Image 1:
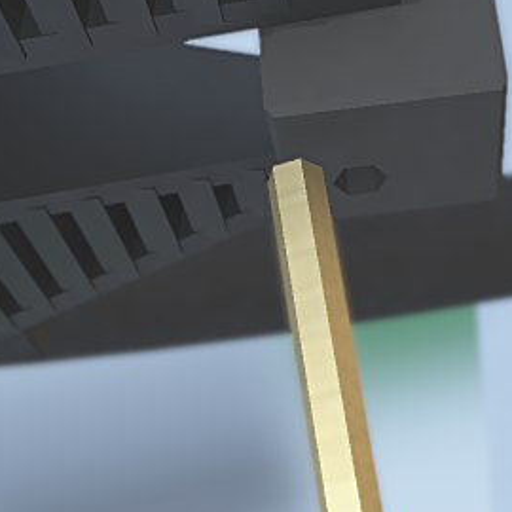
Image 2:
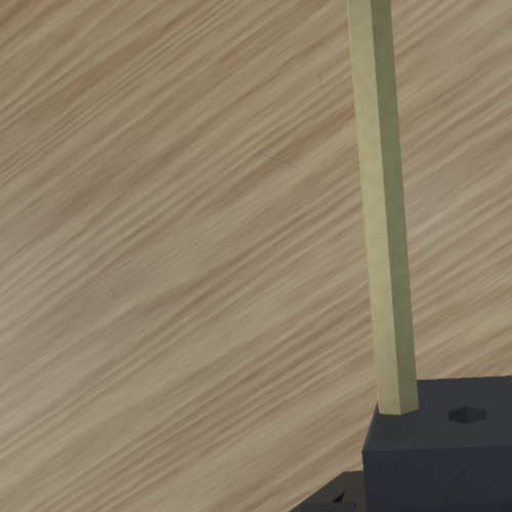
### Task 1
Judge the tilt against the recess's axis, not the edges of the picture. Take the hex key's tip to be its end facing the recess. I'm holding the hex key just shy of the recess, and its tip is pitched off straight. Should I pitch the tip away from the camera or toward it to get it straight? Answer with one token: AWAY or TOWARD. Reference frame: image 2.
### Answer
AWAY

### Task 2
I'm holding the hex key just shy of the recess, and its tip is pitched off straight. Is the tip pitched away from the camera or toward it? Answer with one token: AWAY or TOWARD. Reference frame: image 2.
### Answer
TOWARD

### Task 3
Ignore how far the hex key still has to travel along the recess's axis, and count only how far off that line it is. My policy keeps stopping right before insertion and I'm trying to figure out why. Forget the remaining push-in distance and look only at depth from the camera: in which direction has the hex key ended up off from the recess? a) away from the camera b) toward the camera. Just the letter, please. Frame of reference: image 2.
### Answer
b

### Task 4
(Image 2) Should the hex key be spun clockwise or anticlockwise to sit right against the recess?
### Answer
clockwise

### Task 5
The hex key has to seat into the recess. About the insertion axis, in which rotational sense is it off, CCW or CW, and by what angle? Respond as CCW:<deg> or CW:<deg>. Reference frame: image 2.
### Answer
CCW:12

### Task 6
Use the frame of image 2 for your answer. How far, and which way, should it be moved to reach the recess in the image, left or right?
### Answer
7.0 mm right

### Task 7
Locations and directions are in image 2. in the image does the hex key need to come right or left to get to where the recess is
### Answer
right

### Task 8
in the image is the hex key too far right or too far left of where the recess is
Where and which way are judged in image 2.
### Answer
too far left
